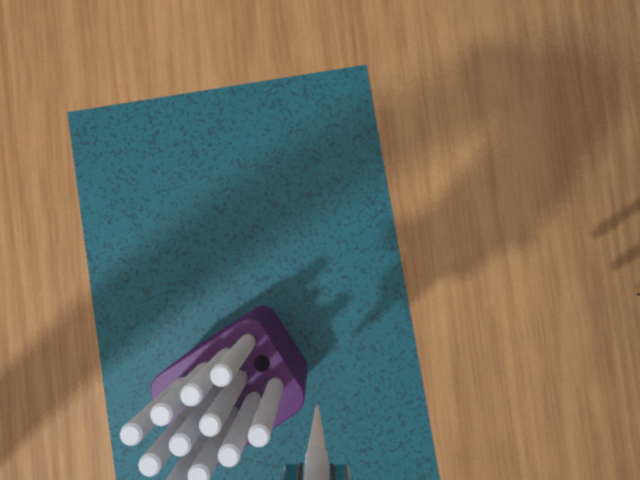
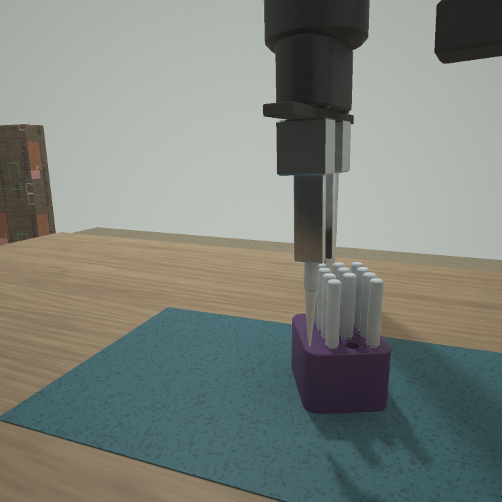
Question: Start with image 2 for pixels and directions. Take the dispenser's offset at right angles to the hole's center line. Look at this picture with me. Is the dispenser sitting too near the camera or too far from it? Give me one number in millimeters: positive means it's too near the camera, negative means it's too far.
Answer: +24.4 mm
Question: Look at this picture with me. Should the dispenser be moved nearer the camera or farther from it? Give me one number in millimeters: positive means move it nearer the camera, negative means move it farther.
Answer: -24.4 mm
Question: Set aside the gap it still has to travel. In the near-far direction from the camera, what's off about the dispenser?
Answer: It's too near the camera.
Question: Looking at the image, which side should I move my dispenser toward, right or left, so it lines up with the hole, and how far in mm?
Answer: Right, 28.9 mm
